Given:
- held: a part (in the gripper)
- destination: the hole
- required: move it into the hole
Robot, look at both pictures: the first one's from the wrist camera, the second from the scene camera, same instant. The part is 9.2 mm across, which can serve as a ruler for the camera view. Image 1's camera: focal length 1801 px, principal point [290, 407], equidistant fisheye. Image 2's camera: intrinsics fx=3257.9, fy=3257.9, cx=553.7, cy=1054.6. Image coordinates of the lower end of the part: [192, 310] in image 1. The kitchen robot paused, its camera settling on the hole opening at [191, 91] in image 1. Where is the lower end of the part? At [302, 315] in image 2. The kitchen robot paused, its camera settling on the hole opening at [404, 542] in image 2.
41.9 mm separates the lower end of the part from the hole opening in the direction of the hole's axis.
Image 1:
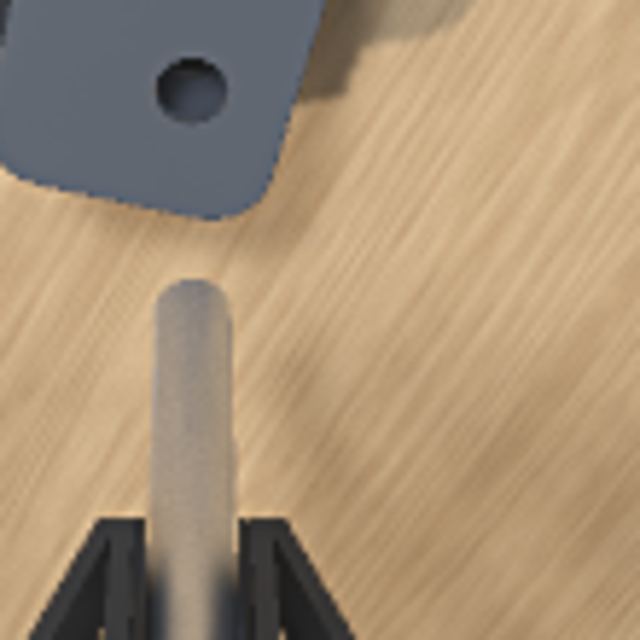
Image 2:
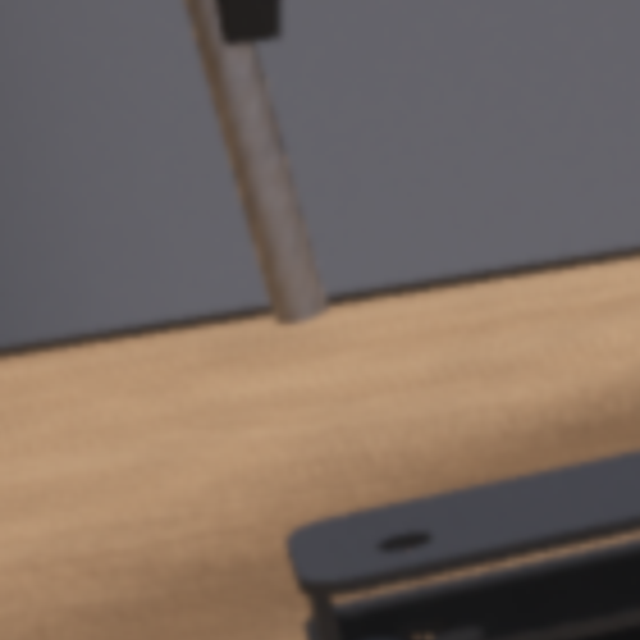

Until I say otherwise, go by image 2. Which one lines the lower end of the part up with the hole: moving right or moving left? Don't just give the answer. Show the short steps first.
Tip at [302, 315], hole at [404, 542]
Gap along the axis ≈ 41.9 mm
Pushed straight in, it lands at [352, 557]
Its miss has a component of 54.0 px left
Scale that way ≈ 5.85 px/mm
Offset = 54.0 / 5.85 = 9.2 mm
So: Right
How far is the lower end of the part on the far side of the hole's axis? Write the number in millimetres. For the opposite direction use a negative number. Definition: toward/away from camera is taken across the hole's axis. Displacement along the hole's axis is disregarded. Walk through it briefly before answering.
Image 2: tip at [302, 315], hole at [404, 542]
Image 1: tip at [192, 310], hole at [191, 91]
Let g be the gap along the axis, d the offset away from image 2's camera, and s the offset to the right in image 2
s ≈ -9.2 mm
In image 2 it looks 39.5 mm out along the axis: 0.96 g + 0.27 d = 39.5
In image 1 it looks 0.4 mm across the axis (right is positive): -0.96 d + 0.28 s = 0.4
Solving: g = 42.0 mm, d = -3.1 mm
So: -3.1
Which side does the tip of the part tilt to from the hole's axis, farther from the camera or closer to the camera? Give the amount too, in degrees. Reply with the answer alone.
Farther, 1°
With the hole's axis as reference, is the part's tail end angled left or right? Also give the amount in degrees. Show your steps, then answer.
Tip at [302, 315]
50 mm back along its center line: [216, 10]
If it were straight, that would be at [237, 4]
The difference has a component of 21.2 px left
At about 6.31 px/mm, that's 21.2 / 6.31 = 3.4 mm
Its tail end leans asin(3.4 / 50) = 4° that way, so its tip points right
So: Left, 4°
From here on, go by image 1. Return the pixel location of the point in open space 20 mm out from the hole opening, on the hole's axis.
[190, 155]
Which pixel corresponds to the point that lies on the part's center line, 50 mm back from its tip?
[191, 605]
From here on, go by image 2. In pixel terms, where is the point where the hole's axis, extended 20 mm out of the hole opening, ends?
[381, 428]
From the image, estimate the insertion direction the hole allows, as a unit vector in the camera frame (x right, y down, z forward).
[0.17, 0.89, 0.42]
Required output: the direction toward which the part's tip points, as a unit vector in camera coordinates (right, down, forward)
[0.24, 0.87, 0.44]
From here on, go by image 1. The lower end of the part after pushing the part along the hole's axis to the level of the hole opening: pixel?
[193, 154]
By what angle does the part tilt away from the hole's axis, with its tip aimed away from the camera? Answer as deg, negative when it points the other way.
-4
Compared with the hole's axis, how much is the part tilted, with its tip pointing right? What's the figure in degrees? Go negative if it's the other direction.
0
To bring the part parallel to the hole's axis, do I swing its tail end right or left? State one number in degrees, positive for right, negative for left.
0
